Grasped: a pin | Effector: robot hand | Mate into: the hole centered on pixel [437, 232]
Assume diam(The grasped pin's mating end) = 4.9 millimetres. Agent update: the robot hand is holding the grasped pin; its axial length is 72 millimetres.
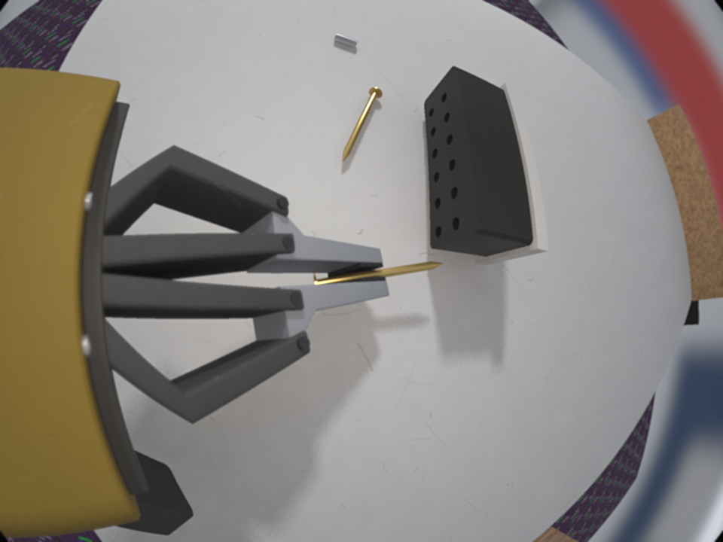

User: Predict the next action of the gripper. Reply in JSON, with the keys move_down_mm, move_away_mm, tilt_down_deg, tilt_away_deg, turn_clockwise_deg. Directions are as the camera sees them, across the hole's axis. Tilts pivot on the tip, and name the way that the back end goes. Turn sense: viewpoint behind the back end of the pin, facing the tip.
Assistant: {"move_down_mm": -17.9, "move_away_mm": 12.2, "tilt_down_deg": -14, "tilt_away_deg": -2, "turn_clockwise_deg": 0}
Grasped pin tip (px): (442, 263)
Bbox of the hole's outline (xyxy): [434, 226, 441, 237]
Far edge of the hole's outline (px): (435, 231)
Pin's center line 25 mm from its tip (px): (402, 270)
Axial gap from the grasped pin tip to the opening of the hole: 1.1 mm
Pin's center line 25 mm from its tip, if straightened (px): (403, 259)
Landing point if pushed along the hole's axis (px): (444, 263)
